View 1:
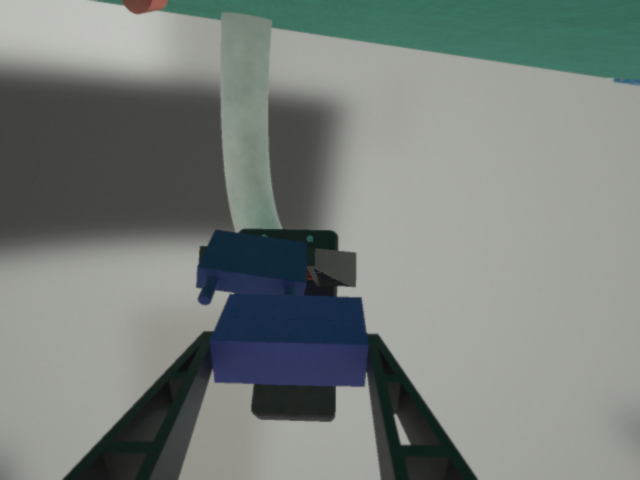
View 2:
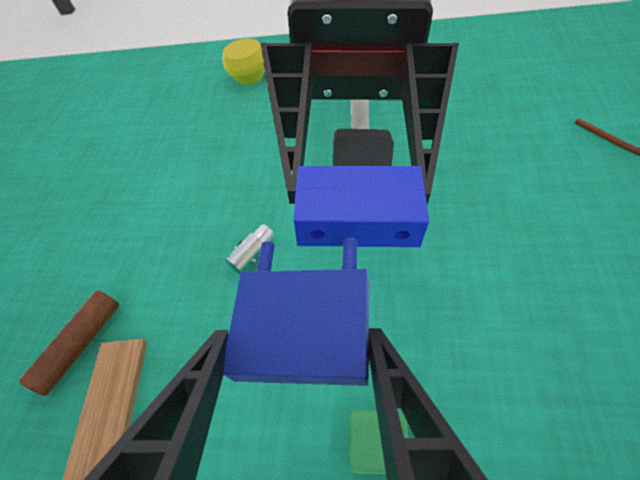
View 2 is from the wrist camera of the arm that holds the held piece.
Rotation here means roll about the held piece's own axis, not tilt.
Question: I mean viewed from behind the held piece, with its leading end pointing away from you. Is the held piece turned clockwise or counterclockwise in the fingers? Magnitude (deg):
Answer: 10° counterclockwise
